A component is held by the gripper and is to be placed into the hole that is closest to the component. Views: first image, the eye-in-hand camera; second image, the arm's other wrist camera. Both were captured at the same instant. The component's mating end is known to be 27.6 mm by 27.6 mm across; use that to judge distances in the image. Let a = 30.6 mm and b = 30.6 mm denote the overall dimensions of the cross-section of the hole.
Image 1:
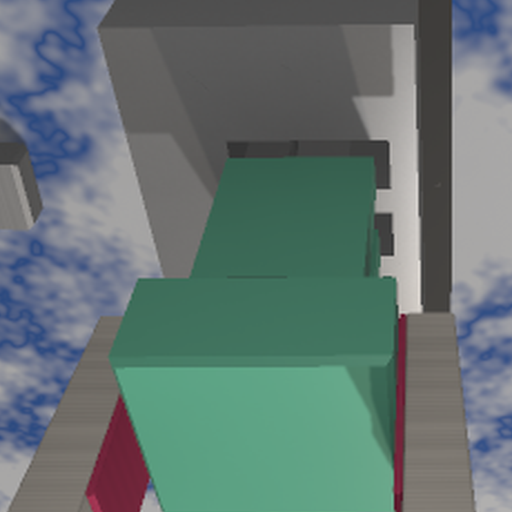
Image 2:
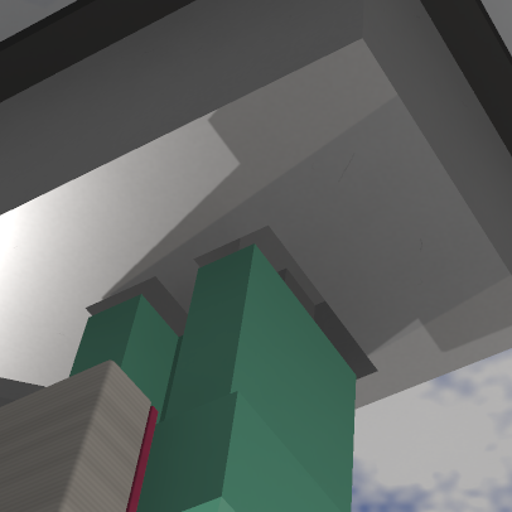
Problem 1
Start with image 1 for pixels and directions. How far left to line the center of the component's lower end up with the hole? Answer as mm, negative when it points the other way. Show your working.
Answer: Tip at (307, 208), hole at (314, 201)
Gap along the axis ≈ 1.3 mm
Pushed straight in, it lands at (308, 203)
Its miss has a component of 5.5 px left
Scale that way ≈ 5.07 px/mm
Offset = 5.5 / 5.07 = 1.1 mm
=> -1.1

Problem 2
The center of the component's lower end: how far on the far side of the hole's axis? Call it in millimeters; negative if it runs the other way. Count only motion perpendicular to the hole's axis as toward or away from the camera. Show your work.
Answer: Image 1: tip at (307, 208), hole at (314, 201)
Image 2: tip at (225, 341), hole at (234, 340)
Let g be the gap along the axis, d the offset away from image 1's camera, and s the offset to the right in image 1
s ≈ -1.1 mm
In image 1 it looks 1.4 mm out along the axis: 0.68 g + 0.73 d = 1.4
In image 2 it looks -1.2 mm across the axis (right is positive): -0.89 d + 0.46 s = -1.2
Solving: g = 1.2 mm, d = 0.8 mm
=> 0.8

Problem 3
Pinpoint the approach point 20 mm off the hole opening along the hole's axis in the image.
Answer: (301, 278)

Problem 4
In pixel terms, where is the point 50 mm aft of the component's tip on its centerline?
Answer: (266, 443)

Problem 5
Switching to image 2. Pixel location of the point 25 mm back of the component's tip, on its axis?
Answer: (201, 479)

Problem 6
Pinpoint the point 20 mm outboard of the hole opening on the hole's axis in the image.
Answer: (217, 445)

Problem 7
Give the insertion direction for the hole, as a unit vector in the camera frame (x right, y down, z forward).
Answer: [0.01, -0.55, 0.84]

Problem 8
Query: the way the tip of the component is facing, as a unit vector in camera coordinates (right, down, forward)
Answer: [0.01, -0.55, 0.84]

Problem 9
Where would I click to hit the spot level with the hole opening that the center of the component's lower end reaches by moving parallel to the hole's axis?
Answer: (226, 335)
